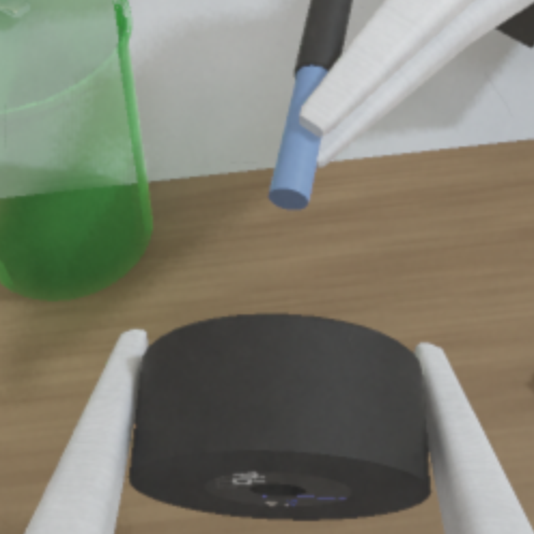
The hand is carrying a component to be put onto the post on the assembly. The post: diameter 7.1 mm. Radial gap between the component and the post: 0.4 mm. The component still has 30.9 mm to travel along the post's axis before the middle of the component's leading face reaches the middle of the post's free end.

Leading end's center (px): (280, 366)
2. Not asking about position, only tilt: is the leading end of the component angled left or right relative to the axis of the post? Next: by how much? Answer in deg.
Left, 10°
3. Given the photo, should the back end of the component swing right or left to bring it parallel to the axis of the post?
Left
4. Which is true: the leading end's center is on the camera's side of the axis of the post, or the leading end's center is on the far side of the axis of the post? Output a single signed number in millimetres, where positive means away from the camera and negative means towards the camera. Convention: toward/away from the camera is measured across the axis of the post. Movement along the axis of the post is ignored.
-3.4
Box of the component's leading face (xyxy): [142, 311, 421, 409]
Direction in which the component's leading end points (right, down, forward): [0.05, -0.83, 0.55]
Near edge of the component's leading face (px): (294, 311)
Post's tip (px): (288, 199)
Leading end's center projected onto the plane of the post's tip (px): (314, 194)
